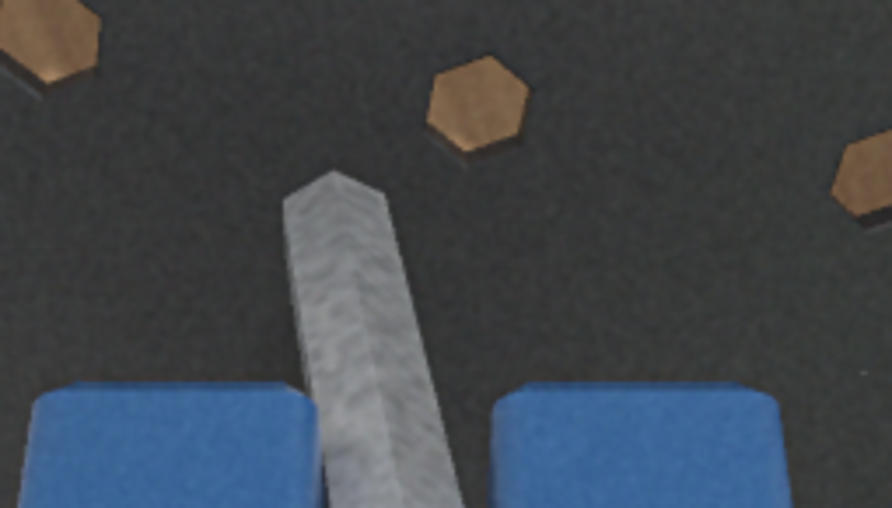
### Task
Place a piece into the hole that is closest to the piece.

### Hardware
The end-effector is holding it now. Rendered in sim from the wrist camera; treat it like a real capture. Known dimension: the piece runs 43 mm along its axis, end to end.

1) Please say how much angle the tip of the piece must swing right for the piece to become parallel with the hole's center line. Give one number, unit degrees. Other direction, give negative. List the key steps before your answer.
Tip at (333, 219)
20 mm back along its center line: (373, 415)
If it were straight, that would be at (333, 380)
The difference has a component of 34.0 px right
At about 19.97 px/mm, that's 34.0 / 19.97 = 1.7 mm
Its tail end leans asin(1.7 / 20) = 5° that way, so its tip points left
=> 5
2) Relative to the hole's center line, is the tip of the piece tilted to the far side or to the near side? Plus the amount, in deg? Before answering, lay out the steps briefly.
If it were straight, the piece would be seen about 23° from end-on
It's seen about 30° from end-on
Its tail end leans 30 - 23 = 7° to the far side, so its tip points to the near side
=> 7° to the near side
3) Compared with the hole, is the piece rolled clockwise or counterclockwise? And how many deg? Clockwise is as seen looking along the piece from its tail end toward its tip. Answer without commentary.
11° counterclockwise
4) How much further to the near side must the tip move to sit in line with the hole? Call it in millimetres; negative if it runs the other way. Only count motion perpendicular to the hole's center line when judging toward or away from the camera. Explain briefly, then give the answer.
Tip at (333, 219), hole at (479, 112)
Gap along the axis ≈ 15.3 mm
Pushed straight in, it lands at (333, 129)
Its miss has a component of 0.8 px to the far side
Scale that way ≈ 14.49 px/mm
Offset = 0.8 / 14.49 = 0.1 mm
=> 0.1
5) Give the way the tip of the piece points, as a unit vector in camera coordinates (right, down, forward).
[-0.14, -0.63, 0.76]
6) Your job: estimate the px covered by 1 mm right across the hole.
15.0
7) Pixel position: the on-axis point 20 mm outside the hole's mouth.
(504, 233)
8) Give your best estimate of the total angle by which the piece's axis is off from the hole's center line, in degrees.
8
